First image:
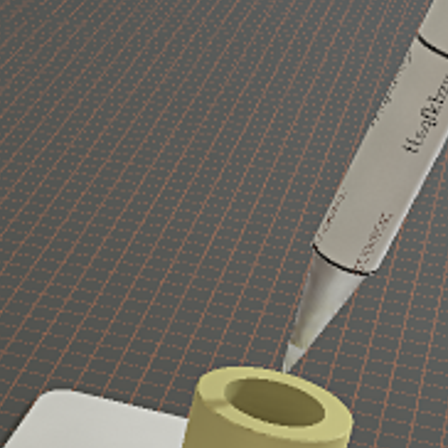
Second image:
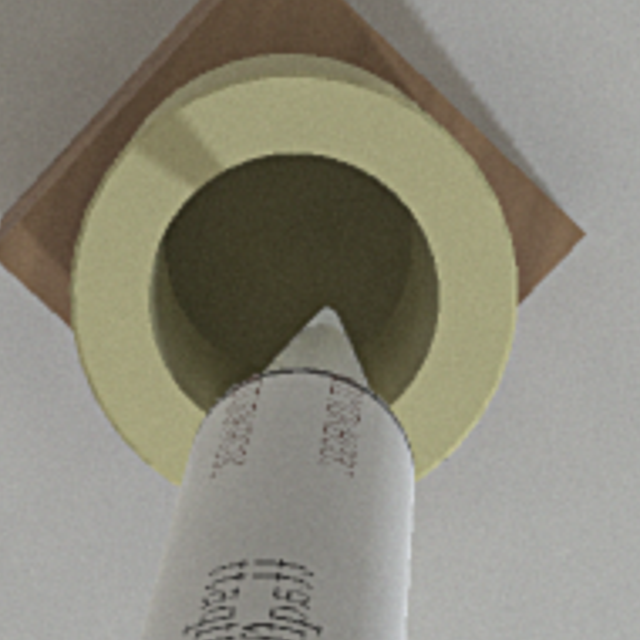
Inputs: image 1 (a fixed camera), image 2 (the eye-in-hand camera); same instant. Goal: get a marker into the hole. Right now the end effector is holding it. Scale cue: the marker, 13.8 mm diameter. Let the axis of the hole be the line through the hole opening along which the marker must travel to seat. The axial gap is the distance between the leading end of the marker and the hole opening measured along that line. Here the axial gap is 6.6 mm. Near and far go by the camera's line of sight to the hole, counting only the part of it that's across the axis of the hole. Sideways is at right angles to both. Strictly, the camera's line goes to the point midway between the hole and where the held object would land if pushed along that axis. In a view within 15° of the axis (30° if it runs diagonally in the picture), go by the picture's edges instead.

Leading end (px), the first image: x=284, y=371
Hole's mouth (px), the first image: x=274, y=401
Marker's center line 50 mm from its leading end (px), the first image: x=386, y=175
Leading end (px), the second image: x=327, y=317
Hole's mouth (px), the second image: x=294, y=299
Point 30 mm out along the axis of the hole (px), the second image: x=300, y=357
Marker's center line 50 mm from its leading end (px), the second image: x=279, y=609
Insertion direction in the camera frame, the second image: [0.00, -0.22, 0.98]
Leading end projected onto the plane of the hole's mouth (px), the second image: x=325, y=306
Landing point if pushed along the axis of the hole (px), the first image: x=277, y=398
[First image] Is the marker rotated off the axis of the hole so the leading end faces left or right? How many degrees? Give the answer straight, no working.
Left, 11 deg
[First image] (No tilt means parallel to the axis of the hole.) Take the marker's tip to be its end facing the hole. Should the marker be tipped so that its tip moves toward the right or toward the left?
Its tip should move toward the right.
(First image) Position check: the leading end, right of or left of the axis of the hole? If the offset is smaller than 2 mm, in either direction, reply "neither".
neither
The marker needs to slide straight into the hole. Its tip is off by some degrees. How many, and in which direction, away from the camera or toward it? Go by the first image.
5 degrees, away from the camera.
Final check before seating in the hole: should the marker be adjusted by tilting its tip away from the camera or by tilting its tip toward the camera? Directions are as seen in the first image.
It should be adjusted by tilting its tip 5° toward the camera.
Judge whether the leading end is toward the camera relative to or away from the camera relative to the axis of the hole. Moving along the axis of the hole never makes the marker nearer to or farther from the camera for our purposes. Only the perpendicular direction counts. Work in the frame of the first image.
Away
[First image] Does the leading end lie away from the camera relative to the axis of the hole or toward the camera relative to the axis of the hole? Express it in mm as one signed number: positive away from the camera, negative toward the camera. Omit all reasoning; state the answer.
2
